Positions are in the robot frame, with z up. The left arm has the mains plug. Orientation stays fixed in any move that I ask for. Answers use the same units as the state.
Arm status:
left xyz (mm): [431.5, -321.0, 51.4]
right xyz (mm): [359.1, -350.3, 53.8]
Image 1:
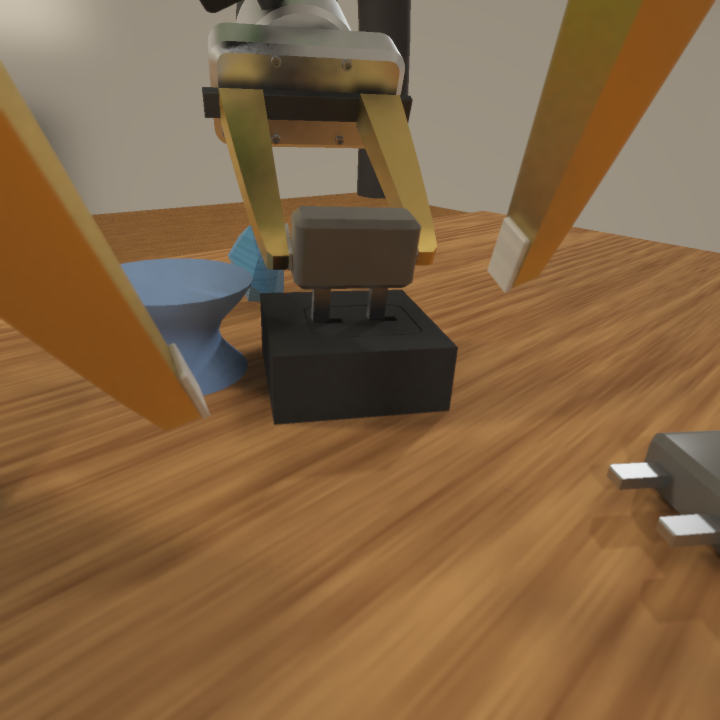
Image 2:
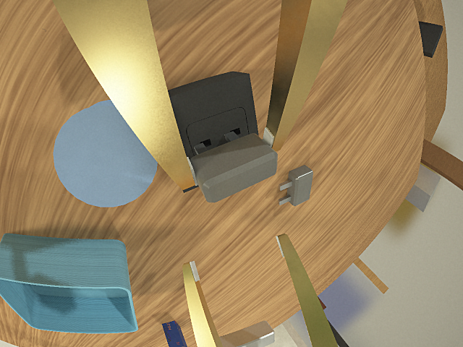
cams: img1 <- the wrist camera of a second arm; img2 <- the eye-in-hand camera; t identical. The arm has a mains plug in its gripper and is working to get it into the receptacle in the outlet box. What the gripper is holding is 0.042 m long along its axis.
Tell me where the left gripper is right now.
[431.5, -321.0, 51.4]
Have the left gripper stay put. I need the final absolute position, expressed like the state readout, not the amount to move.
[431.5, -321.0, 51.4]
